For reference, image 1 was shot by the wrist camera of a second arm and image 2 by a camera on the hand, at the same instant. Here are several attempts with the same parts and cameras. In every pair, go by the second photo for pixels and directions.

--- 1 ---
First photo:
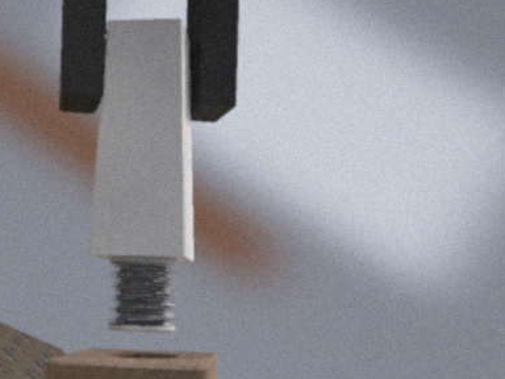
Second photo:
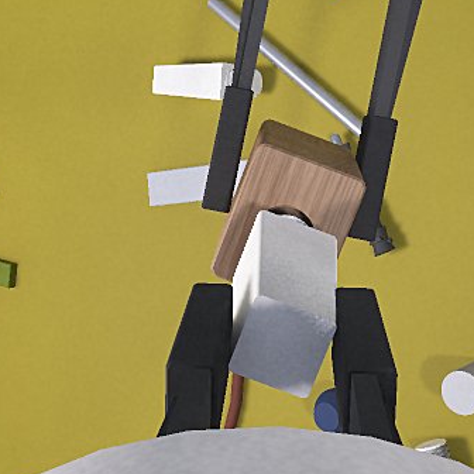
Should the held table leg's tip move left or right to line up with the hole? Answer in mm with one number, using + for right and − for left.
0.0
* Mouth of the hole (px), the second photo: (285, 235)
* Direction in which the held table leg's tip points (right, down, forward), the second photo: [0.02, -0.15, 0.99]

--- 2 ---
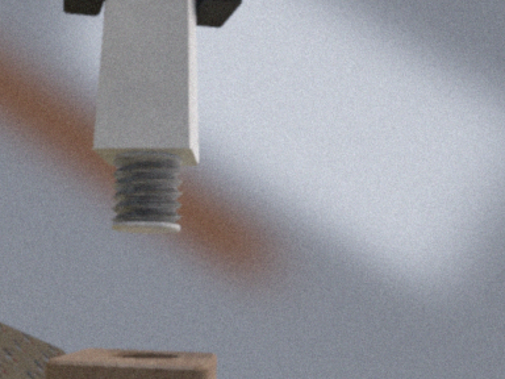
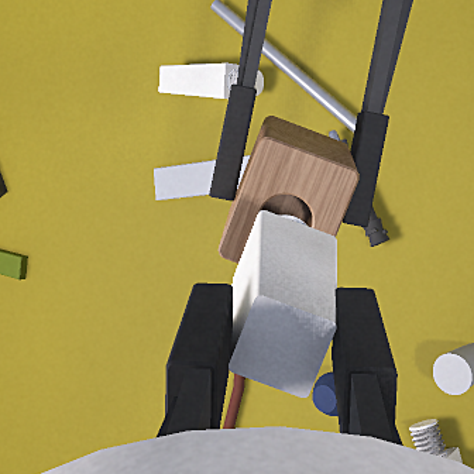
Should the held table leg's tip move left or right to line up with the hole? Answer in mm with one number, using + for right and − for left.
0.1
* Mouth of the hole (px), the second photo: (285, 220)
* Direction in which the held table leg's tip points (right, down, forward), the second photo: [0.02, -0.15, 0.99]

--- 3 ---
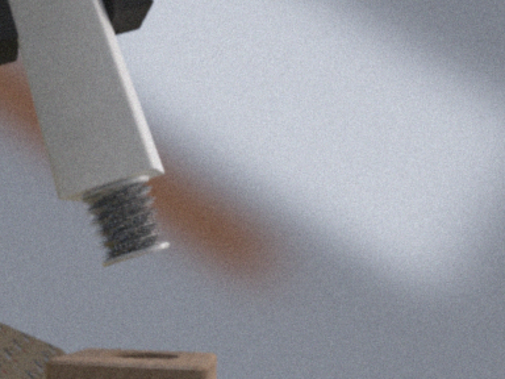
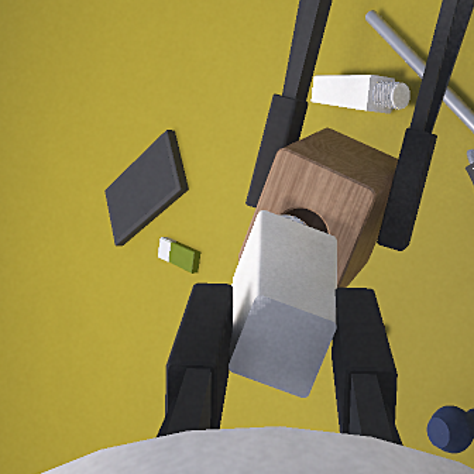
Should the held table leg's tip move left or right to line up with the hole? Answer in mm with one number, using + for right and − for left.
-2.5
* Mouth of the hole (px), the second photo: (301, 235)
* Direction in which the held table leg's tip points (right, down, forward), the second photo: [0.02, -0.15, 0.99]

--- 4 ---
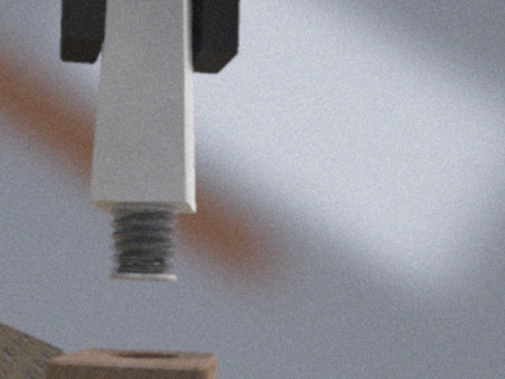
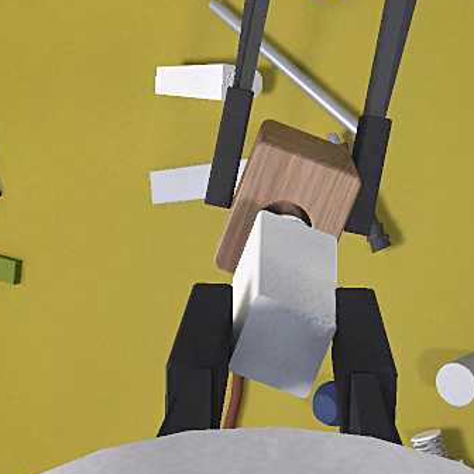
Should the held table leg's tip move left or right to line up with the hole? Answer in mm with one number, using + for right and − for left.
-0.3
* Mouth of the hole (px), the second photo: (284, 229)
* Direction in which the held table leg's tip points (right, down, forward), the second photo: [0.02, -0.15, 0.99]

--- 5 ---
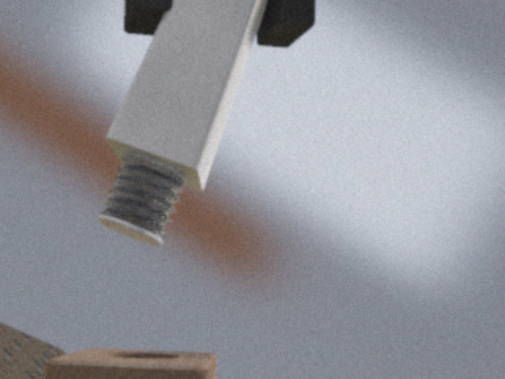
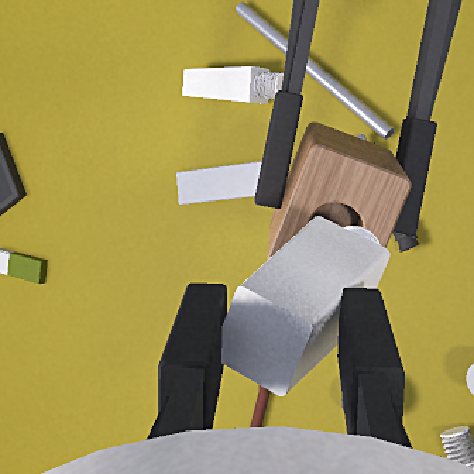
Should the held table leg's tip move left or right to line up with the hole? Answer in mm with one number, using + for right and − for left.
-3.9
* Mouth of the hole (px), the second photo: (336, 229)
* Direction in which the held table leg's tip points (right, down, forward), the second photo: [0.36, -0.10, 0.93]
